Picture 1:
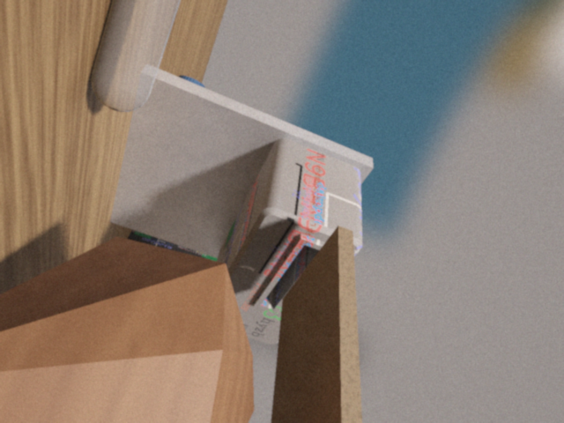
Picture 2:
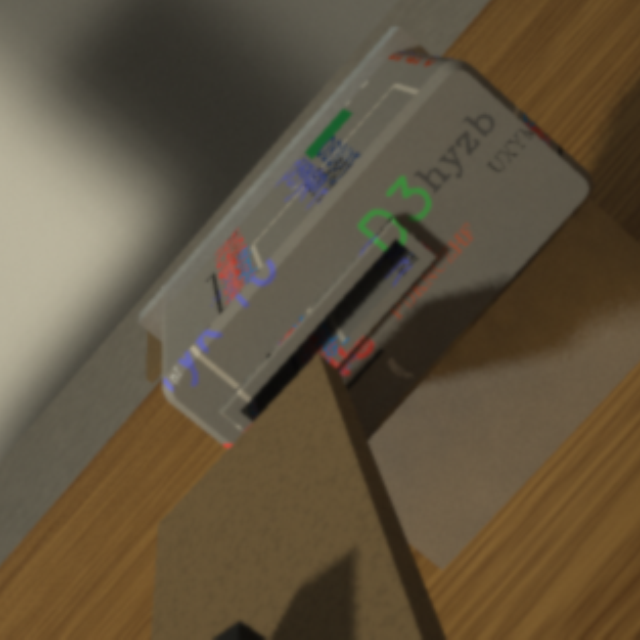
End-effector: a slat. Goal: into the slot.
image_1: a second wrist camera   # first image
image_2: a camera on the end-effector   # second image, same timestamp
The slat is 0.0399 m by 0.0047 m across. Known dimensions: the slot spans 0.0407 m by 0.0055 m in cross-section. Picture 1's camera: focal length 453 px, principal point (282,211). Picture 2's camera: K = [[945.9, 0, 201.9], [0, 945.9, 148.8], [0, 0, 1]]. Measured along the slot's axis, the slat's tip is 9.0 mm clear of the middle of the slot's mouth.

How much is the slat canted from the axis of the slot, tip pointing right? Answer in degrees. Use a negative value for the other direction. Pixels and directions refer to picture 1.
-1
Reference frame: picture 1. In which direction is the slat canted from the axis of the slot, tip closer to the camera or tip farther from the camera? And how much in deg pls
farther, 1 deg
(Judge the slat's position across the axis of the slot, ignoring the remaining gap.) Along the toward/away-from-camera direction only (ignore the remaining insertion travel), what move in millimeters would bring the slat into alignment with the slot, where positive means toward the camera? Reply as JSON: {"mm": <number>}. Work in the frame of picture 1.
{"mm": -20}
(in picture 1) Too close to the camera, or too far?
Too close.
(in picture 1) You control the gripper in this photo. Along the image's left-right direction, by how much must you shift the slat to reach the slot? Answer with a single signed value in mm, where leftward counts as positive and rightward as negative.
+8 mm
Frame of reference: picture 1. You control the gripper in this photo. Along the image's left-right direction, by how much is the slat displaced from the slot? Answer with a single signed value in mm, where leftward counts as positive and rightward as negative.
-8 mm
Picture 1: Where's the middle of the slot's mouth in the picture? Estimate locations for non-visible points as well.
(287,280)
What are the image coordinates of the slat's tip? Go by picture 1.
(314,267)
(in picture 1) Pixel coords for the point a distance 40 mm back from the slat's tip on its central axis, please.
(310,392)
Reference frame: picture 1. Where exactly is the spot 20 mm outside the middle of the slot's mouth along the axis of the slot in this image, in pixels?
(281,329)
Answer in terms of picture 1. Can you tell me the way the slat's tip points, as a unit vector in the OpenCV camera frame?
[0.08, -0.69, 0.72]
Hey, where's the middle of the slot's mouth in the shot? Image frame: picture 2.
(328,335)
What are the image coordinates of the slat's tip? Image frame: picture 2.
(247,447)
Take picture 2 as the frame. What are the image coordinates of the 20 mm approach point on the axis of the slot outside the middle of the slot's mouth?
(351,379)
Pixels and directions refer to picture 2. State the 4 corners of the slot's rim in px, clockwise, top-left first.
(395,238), (419,258), (263,430), (239,411)
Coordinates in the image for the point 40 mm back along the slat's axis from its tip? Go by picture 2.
(266,598)
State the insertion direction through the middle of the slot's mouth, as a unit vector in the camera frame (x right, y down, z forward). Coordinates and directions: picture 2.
[-0.04, -0.14, 0.99]
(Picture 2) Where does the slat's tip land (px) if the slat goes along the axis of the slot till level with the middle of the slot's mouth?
(243,424)
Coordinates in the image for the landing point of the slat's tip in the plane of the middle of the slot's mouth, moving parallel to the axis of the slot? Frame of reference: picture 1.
(316,245)
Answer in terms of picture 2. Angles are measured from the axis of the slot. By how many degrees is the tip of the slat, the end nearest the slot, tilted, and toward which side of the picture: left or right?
2° to the right
